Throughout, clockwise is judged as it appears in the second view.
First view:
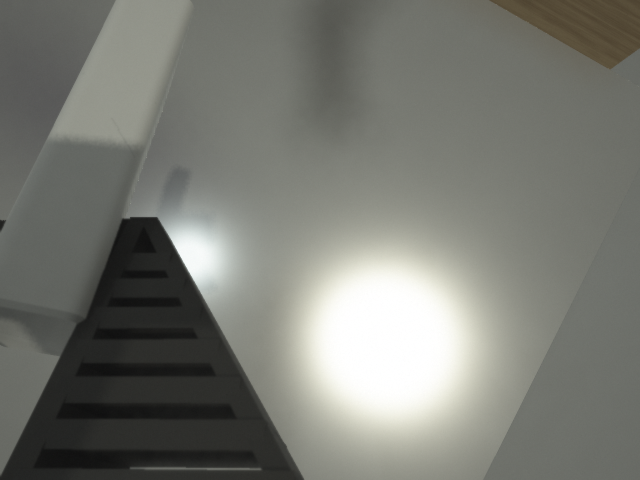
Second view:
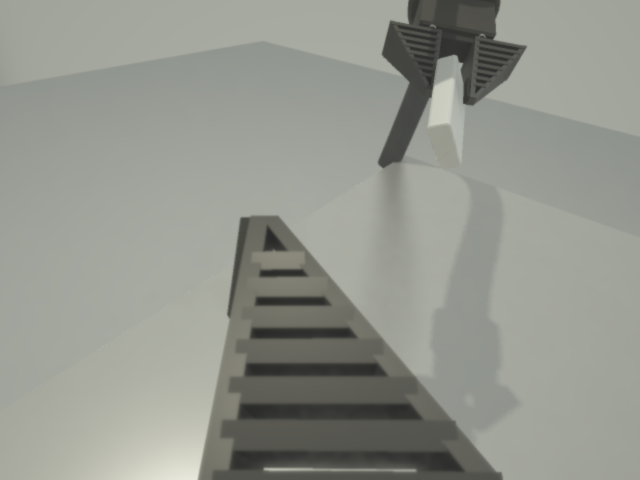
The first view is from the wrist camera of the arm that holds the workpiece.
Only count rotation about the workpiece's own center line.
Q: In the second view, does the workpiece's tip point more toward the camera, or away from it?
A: Toward
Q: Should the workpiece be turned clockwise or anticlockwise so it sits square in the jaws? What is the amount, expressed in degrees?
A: Clockwise, 31°
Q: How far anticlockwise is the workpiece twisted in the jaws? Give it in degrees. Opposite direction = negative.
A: 31
